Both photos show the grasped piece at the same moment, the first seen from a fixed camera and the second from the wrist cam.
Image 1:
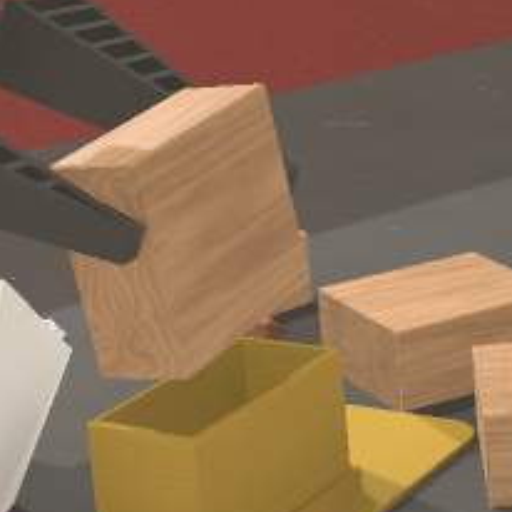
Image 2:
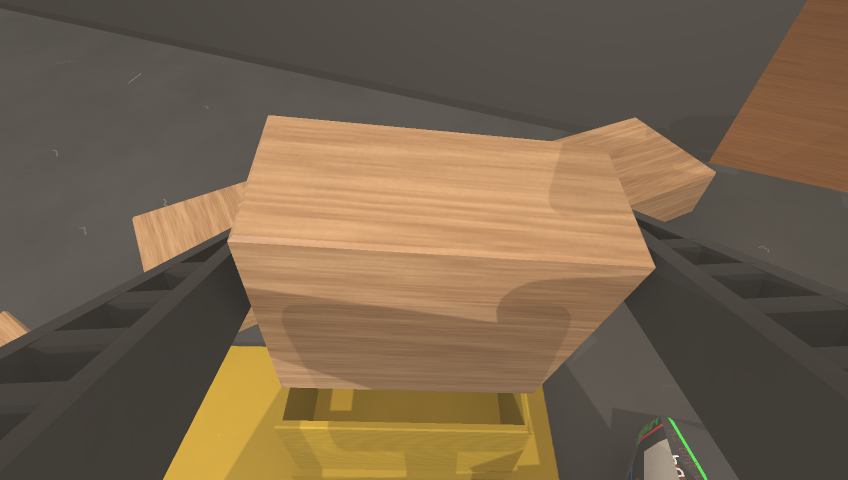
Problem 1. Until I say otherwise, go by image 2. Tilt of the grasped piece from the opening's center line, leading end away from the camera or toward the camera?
Away
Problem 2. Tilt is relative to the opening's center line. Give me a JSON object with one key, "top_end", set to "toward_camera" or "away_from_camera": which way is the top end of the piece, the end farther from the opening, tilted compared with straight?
{"top_end": "toward_camera"}
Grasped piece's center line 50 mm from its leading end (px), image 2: (444, 200)
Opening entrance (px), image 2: (406, 369)
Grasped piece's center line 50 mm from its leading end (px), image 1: (163, 138)
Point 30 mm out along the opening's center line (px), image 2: (404, 305)
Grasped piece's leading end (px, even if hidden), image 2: (411, 339)
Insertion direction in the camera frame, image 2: [-0.02, 0.68, 0.73]
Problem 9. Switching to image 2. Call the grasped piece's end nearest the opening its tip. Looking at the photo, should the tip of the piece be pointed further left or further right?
It should be pointed further right.
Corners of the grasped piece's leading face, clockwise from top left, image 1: (106, 378), (231, 283), (307, 282), (187, 380)
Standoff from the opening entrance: 14.9 mm
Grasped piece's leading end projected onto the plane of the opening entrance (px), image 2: (411, 368)
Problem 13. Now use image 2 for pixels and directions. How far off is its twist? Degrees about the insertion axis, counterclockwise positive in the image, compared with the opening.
+2
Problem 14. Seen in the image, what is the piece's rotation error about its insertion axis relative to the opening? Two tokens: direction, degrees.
anticlockwise 2
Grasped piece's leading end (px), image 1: (210, 328)
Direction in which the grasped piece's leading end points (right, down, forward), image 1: [0.20, 0.95, 0.23]
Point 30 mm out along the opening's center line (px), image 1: (207, 268)
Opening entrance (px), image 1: (218, 383)
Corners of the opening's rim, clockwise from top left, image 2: (305, 322), (510, 326), (525, 424), (282, 420)
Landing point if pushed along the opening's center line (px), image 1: (216, 385)
